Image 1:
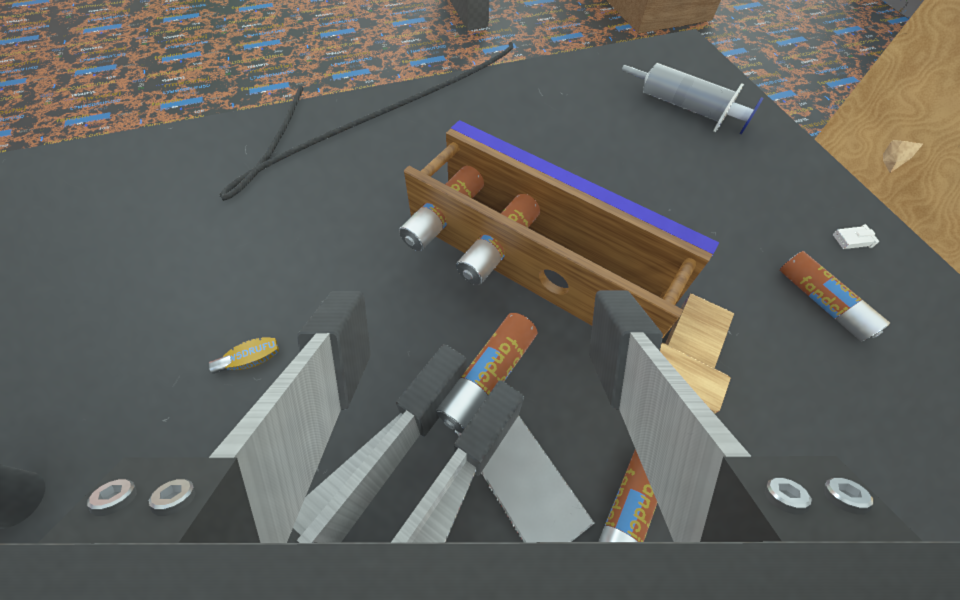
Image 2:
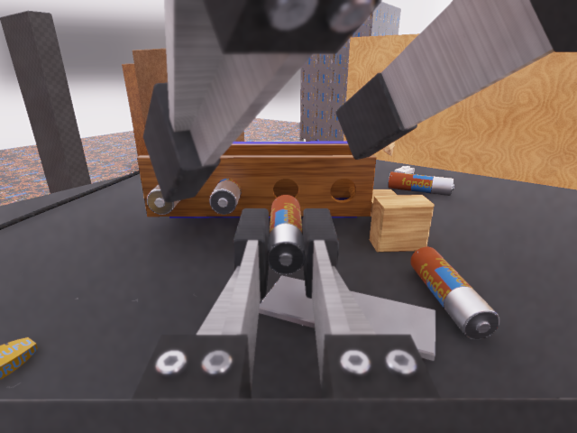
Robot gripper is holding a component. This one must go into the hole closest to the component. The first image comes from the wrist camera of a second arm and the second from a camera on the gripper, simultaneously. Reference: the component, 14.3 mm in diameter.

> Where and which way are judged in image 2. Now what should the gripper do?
It's lined up and straight, so slide it straight in.
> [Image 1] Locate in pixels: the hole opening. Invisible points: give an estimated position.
(553, 282)
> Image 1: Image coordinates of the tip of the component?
(522, 324)
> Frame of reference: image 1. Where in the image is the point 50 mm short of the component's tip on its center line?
(450, 422)
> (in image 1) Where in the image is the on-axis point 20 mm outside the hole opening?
(529, 314)
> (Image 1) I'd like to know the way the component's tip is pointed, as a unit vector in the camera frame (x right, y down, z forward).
[0.57, -0.69, 0.44]
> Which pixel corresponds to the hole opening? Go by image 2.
(285, 190)
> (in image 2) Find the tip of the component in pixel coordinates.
(285, 207)
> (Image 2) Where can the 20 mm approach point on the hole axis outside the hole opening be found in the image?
(285, 203)
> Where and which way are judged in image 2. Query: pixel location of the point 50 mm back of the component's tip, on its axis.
(285, 258)
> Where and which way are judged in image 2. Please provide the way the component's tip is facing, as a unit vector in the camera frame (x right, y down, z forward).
[0.00, -0.39, 0.92]
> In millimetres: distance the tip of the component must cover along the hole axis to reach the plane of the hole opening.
25.5 mm
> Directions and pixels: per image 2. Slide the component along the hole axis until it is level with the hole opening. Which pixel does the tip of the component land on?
(285, 191)
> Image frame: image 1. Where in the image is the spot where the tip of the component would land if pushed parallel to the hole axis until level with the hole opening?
(553, 282)
